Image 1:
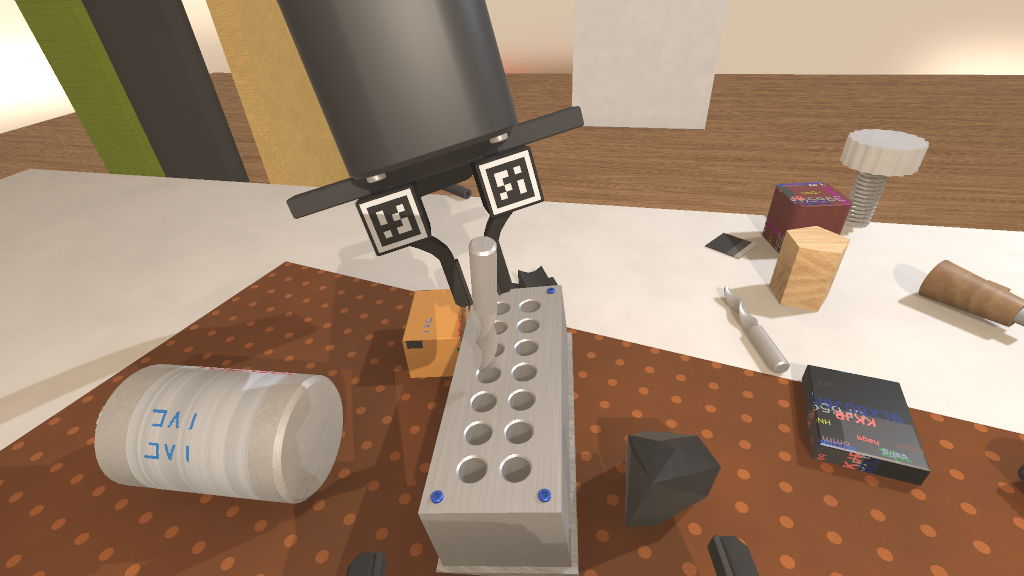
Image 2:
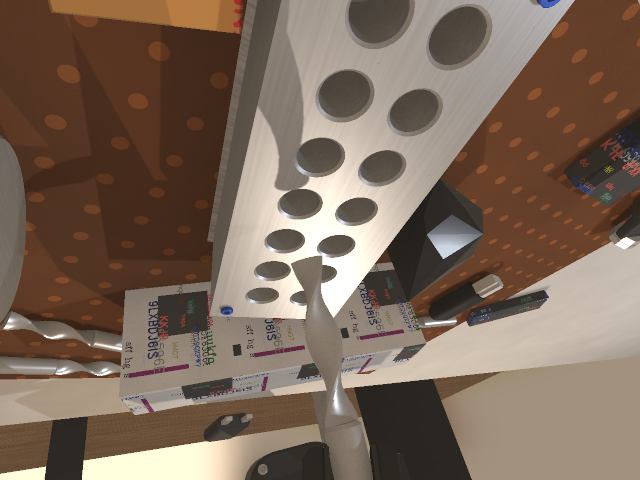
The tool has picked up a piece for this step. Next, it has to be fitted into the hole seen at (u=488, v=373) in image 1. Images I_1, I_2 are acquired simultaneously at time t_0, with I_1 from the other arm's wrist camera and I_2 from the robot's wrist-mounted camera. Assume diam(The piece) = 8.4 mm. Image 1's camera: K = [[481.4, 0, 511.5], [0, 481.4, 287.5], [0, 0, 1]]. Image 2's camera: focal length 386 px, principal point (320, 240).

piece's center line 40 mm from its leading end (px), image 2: (343, 430)

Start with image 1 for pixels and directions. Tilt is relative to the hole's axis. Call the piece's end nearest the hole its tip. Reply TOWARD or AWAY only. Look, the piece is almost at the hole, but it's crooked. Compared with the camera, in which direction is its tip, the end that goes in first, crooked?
AWAY

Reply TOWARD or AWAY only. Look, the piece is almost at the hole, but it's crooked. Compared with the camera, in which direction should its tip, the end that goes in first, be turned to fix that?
TOWARD
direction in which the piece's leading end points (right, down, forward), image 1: [-0.02, 0.65, 0.76]

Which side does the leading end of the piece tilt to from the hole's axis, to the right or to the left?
left
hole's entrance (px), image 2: (300, 204)

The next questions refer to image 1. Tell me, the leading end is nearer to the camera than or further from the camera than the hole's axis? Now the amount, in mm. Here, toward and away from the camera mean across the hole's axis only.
nearer, 8.0 mm

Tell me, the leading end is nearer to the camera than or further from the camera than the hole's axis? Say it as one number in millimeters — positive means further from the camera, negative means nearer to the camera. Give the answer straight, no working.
-8.0
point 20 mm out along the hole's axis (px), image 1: (479, 338)
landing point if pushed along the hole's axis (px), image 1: (492, 386)
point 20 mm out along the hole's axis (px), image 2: (308, 271)
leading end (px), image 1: (487, 366)
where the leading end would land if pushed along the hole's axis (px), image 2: (302, 224)
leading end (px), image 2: (306, 260)
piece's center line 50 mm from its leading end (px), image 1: (484, 286)

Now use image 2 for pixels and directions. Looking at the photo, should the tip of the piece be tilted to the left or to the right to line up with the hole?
To the right.

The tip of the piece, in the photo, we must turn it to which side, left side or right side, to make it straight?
right

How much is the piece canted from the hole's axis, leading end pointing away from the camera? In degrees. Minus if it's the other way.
-18
